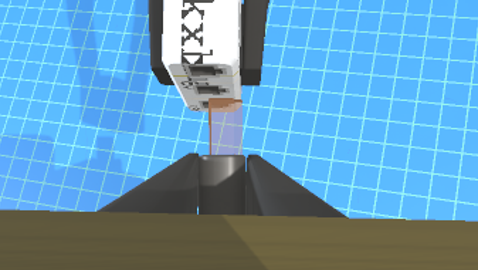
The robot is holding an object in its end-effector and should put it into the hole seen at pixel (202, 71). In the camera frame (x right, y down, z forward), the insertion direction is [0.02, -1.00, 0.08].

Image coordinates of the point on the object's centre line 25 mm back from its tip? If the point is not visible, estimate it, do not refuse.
(222,193)
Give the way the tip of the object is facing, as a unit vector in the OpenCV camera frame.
[0.00, -1.00, 0.03]
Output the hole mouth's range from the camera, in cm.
17.7 cm
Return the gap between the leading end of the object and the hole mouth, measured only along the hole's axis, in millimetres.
10.2 mm
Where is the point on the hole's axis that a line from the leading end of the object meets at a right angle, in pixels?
(201,106)
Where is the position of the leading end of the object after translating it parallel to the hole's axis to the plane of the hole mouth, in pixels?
(223,64)
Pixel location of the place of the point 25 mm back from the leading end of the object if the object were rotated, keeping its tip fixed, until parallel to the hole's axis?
(220,192)
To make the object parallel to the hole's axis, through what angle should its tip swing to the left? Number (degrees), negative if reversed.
-1.7
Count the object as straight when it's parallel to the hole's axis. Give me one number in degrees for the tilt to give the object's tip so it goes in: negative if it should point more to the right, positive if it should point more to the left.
-1.7°
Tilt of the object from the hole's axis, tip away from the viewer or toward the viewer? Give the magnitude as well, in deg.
toward, 2.9 degrees
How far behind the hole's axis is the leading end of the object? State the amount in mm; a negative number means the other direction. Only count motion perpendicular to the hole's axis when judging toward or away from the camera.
-8.0
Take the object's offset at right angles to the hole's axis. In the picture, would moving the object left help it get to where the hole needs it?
Yes
